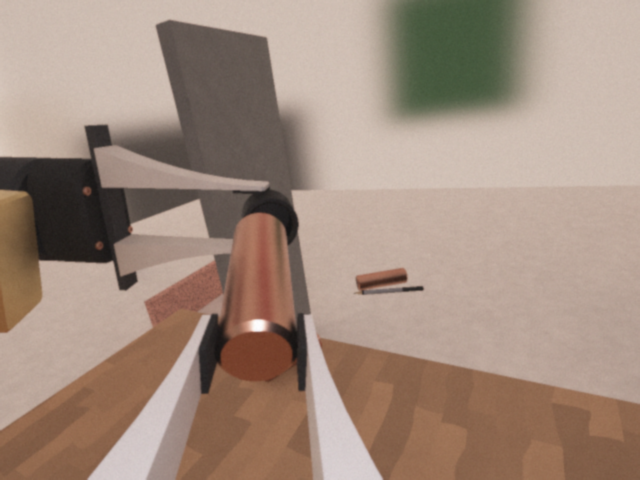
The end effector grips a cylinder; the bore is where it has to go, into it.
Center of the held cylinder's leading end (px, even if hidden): [260, 234]
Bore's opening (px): [271, 225]
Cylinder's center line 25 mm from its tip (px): [259, 261]
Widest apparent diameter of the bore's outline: 44 px
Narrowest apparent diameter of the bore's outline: 42 px
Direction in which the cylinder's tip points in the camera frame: [-0.13, -0.48, 0.87]
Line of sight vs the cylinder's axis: 27.6°
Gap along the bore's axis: 27.1 mm
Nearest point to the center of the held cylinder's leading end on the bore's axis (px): [275, 242]
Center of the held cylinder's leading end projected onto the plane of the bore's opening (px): [257, 218]
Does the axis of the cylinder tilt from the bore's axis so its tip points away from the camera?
No
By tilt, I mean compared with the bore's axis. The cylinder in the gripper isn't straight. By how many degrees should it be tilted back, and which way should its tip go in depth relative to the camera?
7.5°, tip away from the camera
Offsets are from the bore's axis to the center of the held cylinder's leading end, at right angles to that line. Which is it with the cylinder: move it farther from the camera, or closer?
Move it farther from the camera, 5.8 mm.
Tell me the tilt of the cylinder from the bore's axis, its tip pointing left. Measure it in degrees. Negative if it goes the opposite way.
-6.1
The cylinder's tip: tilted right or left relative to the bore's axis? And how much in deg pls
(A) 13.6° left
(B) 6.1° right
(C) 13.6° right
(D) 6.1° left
B
